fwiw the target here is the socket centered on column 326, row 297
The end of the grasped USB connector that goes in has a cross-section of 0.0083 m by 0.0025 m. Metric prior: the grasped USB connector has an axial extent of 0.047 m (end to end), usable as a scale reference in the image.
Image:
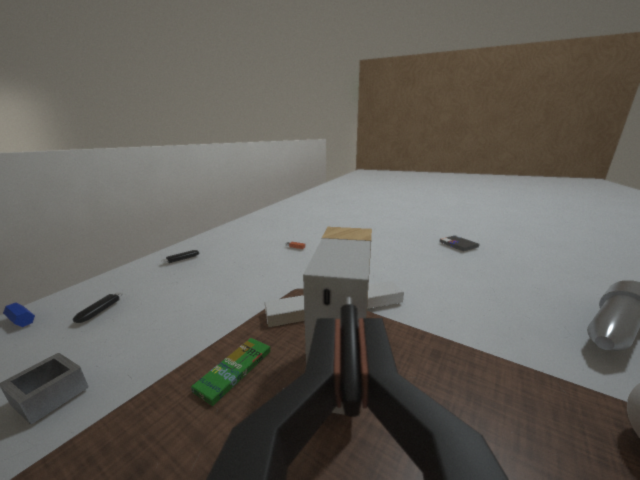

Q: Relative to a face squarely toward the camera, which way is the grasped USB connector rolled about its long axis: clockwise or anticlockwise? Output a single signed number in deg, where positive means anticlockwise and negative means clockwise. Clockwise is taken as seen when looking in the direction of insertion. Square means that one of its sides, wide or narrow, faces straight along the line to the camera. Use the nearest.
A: 0

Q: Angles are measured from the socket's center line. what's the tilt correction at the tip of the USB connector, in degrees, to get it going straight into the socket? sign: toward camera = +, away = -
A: -7°

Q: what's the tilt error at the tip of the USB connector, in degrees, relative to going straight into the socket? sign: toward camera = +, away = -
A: +7°

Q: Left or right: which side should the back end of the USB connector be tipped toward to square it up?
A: Left

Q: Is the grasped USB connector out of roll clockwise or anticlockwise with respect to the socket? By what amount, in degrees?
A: Anticlockwise, 3°

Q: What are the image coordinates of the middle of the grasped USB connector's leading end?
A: [348, 303]

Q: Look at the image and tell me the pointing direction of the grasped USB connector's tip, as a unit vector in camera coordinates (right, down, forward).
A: [0.06, -0.50, 0.87]

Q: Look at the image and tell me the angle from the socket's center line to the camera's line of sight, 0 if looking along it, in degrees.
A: 33°

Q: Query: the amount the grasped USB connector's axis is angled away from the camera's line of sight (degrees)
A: 41°

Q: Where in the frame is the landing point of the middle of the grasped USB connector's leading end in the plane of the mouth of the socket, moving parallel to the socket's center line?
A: [349, 299]
